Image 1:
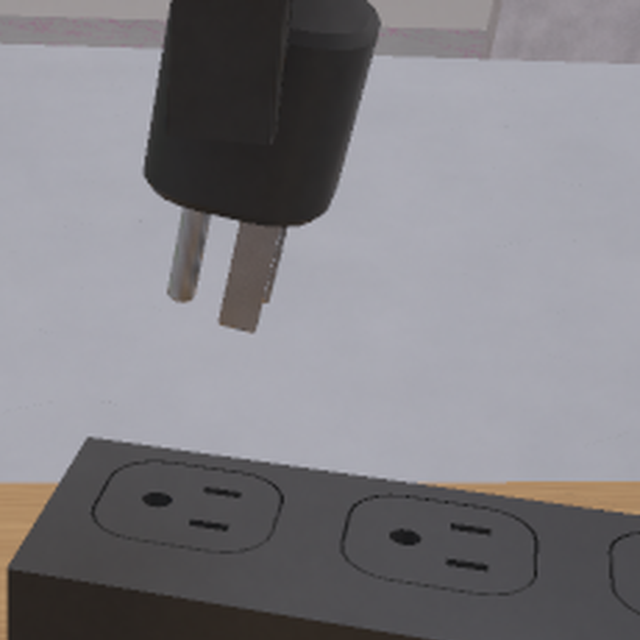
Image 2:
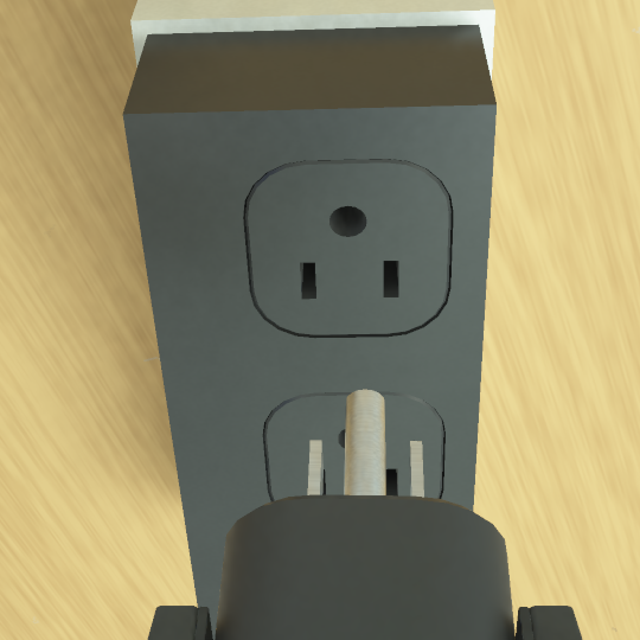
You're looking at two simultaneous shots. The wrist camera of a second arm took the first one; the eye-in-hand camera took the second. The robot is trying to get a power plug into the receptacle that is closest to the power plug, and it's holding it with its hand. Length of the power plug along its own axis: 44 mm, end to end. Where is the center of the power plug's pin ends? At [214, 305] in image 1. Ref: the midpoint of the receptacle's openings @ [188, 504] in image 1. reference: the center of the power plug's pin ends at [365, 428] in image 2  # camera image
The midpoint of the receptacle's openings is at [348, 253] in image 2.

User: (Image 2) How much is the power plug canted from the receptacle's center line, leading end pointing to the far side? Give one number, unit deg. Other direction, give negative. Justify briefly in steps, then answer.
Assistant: Leading end at [365, 428]
20 mm back along its center line: [365, 570]
If it were straight, that would be at [368, 557]
The difference has a component of 13.9 px to the far side
At about 5.77 px/mm, that's 13.9 / 5.77 = 2.4 mm
Its rear end leans asin(2.4 / 20) = 7° that way, so its leading end points to the near side
Answer: -7
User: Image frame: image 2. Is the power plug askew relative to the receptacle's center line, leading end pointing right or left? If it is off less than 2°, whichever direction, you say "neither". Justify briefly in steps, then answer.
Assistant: Leading end at [365, 428]
20 mm back along its center line: [365, 570]
If it were straight, that would be at [368, 557]
The difference has a component of 3.9 px left
At about 8.88 px/mm, that's 3.9 / 8.88 = 0.4 mm
Its rear end leans asin(0.4 / 20) = 1° that way, so its leading end points right
Answer: neither
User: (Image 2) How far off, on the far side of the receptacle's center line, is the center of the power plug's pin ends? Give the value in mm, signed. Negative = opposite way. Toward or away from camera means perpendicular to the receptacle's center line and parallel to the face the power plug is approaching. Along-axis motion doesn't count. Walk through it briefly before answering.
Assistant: Image 2: leading end at [365, 428], receptacle at [348, 253]
Image 1: leading end at [214, 305], receptacle at [188, 504]
Let g be the gap along the axis, d the offset away from image 2's camera, and s the offset to the right in image 2
s ≈ 2.0 mm
In image 2 it looks 22.1 mm out along the axis: 0.6 g + 0.8 d - 0.01 s = 22.1
In image 1 it looks 32.2 mm out along the axis: 0.88 g - 0.08 d + 0.47 s = 32.2
Solving: g = 35.6 mm, d = 0.9 mm
Answer: 0.9
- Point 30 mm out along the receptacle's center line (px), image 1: [202, 343]
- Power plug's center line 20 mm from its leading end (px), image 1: [241, 179]
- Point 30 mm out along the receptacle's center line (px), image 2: [349, 391]
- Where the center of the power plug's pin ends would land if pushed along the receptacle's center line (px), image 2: [361, 258]
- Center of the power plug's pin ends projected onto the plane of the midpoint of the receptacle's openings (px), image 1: [195, 500]
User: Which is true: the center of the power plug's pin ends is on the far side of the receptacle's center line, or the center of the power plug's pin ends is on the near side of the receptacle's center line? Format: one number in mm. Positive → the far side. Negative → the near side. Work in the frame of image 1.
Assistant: 1.8
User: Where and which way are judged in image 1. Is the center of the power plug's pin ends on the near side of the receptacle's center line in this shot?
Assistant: No
